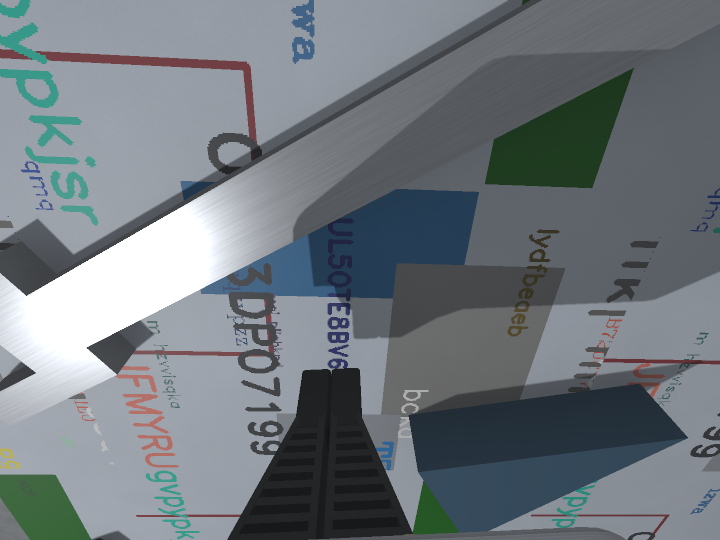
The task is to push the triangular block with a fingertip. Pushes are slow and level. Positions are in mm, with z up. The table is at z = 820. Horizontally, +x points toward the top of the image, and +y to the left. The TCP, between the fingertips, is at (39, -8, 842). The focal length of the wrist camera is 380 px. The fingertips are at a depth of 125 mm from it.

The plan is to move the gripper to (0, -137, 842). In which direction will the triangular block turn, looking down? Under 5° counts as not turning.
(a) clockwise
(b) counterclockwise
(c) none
a

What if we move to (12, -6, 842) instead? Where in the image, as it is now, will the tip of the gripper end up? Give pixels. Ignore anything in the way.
(331, 443)
